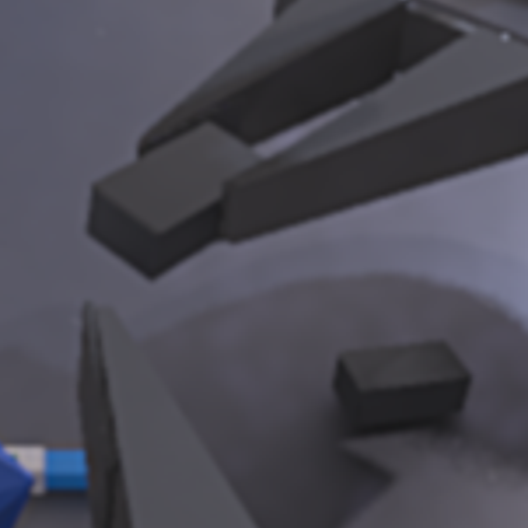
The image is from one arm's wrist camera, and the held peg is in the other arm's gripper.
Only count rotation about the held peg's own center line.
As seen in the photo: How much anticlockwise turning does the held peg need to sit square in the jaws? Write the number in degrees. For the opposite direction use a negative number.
7
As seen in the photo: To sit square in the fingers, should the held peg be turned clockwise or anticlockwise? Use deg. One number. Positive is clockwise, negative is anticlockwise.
-7
